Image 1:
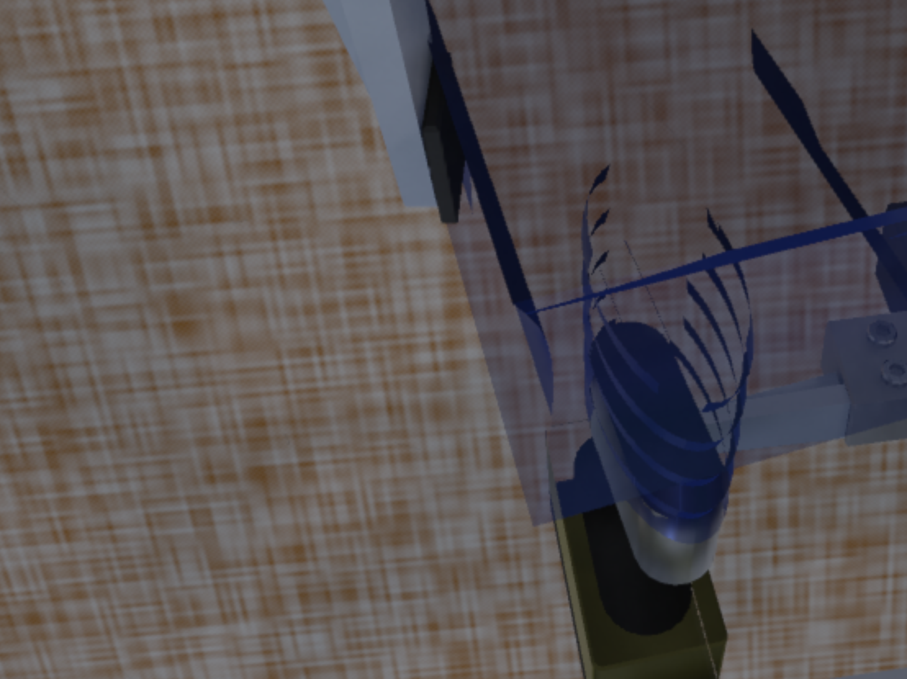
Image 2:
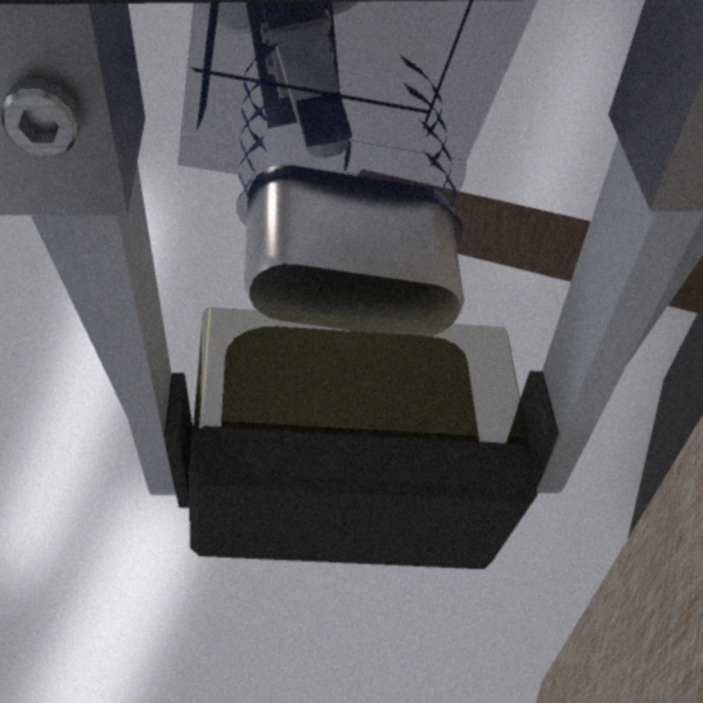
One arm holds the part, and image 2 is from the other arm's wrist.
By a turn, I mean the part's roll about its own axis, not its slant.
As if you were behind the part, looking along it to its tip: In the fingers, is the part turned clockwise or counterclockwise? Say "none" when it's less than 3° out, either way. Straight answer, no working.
counterclockwise

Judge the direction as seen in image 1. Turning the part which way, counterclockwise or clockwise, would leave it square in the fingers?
clockwise

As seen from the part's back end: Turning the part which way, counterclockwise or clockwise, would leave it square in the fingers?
clockwise

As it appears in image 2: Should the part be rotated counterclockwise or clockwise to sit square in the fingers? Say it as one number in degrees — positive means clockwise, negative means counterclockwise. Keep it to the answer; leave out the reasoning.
-18.6
